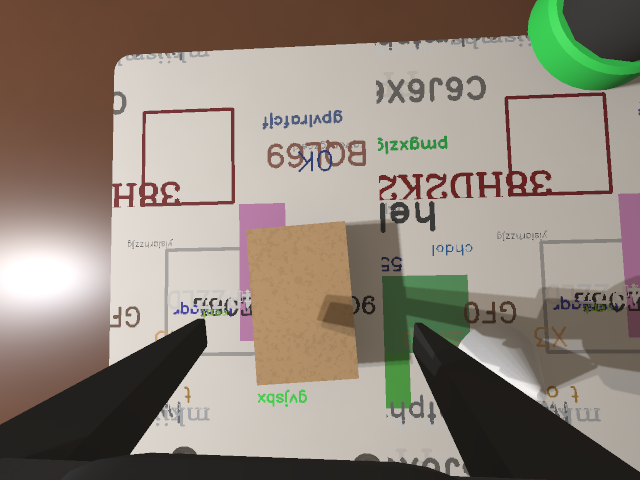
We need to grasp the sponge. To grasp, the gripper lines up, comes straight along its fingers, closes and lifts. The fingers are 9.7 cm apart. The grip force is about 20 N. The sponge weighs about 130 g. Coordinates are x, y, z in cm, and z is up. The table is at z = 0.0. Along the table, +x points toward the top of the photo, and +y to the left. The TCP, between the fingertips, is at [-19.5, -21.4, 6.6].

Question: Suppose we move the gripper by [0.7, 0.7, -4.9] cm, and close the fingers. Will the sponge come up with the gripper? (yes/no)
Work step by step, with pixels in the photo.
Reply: Open fingertips: [229, 299] and [378, 301]
Their height above the table: 1.7 cm
Way in: clear.
The fingers overlap it by 1.2 cm from their tips.
Width at the pads: 6.3 cm
Once gripped, the pads press on it about 5° from head-on.
Weight: about 130 g
Center of mass: [303, 298]
The pads can hold that.
Answer: yes

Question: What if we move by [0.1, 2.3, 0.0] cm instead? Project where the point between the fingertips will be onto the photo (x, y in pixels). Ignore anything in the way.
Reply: [260, 332]

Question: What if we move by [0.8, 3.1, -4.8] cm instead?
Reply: [267, 298]
